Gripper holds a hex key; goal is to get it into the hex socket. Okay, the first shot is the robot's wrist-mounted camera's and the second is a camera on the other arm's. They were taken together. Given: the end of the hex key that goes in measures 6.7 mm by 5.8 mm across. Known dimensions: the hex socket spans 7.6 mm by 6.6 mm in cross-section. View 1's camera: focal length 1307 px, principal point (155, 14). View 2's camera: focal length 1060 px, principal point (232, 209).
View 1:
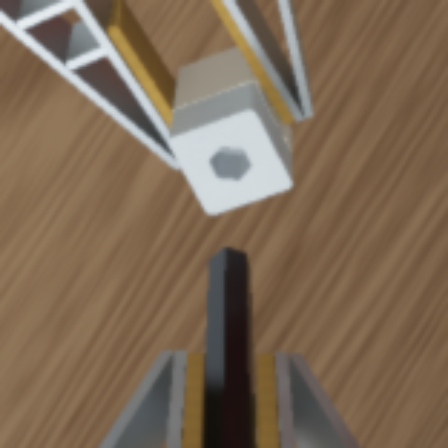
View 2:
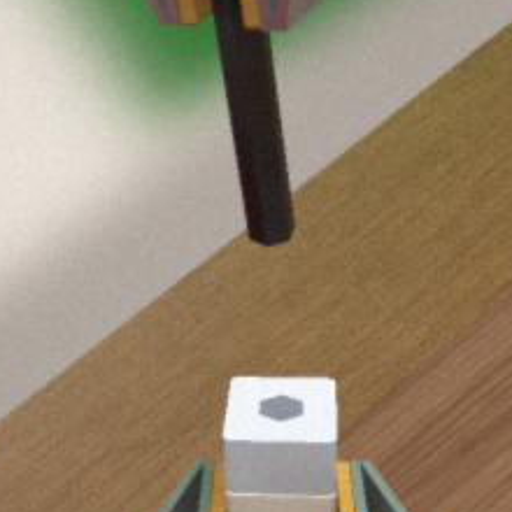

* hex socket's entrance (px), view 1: (230, 163)
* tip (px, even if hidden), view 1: (230, 264)
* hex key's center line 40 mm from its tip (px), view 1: (229, 419)
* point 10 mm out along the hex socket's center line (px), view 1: (228, 198)
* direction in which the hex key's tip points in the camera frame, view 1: [0.06, -0.29, 0.96]
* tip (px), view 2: (272, 235)
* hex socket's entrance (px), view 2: (281, 407)
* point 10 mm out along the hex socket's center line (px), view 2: (280, 348)
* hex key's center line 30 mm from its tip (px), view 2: (243, 32)
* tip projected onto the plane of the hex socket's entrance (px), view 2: (275, 408)
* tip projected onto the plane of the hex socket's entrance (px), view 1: (235, 161)
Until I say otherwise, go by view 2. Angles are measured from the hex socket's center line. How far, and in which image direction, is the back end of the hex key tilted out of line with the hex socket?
6° to the left
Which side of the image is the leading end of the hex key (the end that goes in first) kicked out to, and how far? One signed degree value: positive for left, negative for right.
-6°
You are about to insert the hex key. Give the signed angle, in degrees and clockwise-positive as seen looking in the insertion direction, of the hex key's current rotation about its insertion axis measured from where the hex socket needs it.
+11°
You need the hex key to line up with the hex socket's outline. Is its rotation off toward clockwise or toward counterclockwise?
It's off toward clockwise.
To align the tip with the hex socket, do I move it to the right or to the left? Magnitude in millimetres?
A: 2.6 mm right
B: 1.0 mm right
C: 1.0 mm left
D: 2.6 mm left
B
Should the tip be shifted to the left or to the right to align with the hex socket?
right
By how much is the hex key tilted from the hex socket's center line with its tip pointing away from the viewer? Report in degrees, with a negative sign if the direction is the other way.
+9
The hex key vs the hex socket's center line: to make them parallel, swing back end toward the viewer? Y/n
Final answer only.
no
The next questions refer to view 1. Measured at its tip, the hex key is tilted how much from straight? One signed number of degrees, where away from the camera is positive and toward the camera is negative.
+11°
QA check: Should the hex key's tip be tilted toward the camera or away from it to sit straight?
The tip should be tilted 11° toward the camera.
